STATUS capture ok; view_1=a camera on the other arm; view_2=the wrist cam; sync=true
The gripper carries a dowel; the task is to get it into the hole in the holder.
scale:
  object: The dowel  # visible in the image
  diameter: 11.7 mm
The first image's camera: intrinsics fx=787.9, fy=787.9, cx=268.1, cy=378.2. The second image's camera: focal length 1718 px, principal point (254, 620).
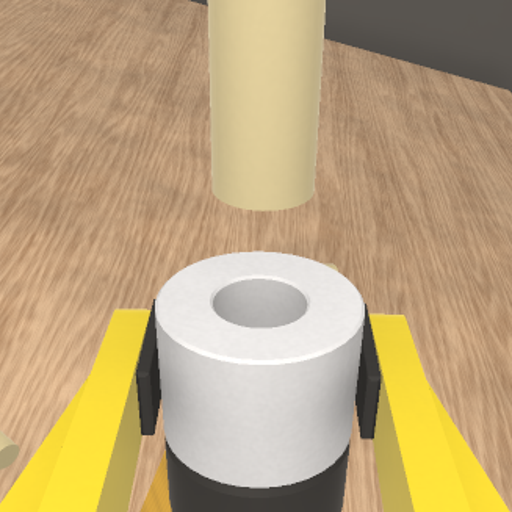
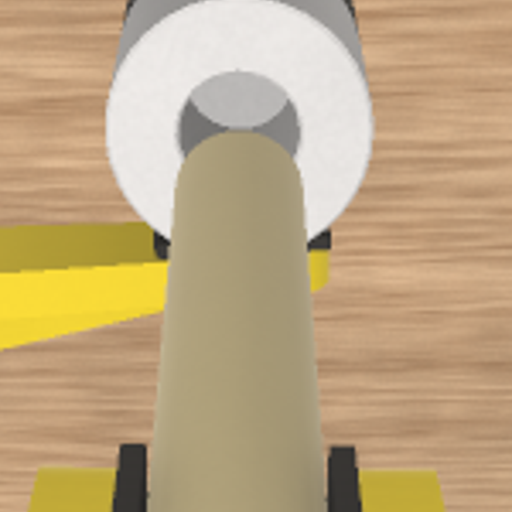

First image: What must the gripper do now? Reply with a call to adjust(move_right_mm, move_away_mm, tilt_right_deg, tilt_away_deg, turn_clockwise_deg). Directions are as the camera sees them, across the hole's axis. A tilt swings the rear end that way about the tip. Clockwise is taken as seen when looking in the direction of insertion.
adjust(-0.1, 0.0, 0, 0, 0)
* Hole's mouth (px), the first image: (260, 300)
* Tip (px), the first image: (263, 188)
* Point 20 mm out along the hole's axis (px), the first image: (263, 145)
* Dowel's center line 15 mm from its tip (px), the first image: (265, 51)
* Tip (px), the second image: (239, 193)
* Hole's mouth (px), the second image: (239, 135)
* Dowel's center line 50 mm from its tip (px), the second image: (237, 472)
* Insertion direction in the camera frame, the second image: [0.00, -0.58, 0.82]
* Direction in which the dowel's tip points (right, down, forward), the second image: [0.00, -0.58, 0.82]
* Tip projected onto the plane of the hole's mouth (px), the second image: (239, 136)
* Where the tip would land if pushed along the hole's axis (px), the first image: (261, 300)
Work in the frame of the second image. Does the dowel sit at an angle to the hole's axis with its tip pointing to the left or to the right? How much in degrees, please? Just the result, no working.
0°
